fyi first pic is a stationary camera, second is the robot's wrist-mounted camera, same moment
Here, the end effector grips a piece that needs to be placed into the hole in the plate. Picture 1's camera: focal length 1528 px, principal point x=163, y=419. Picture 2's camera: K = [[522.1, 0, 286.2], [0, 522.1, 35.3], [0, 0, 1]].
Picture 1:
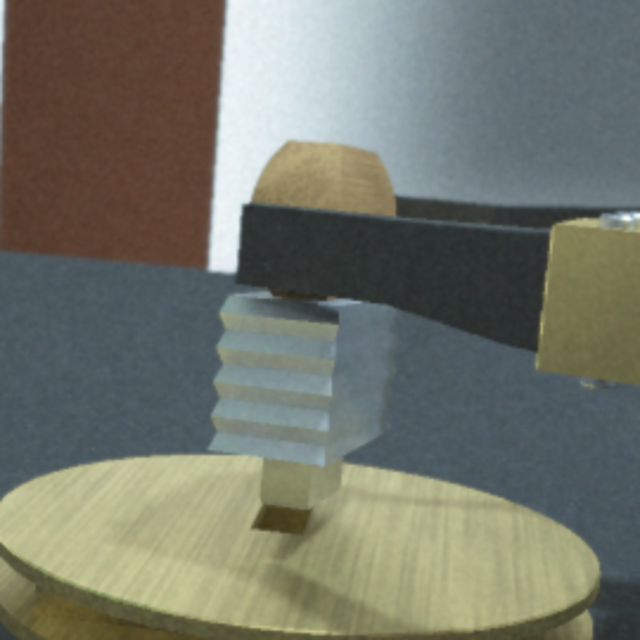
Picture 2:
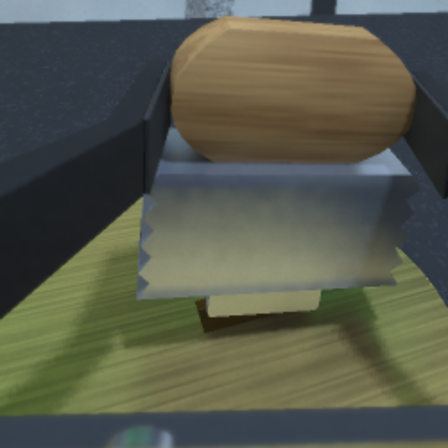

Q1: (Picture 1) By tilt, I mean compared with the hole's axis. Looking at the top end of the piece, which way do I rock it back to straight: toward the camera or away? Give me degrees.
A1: Toward the camera, 4°
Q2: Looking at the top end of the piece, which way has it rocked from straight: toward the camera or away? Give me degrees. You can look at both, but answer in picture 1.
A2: Away from the camera, 4°
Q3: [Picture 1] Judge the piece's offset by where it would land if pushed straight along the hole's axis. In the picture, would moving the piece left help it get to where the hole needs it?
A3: Yes
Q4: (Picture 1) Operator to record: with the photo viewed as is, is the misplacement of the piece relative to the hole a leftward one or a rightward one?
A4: Rightward
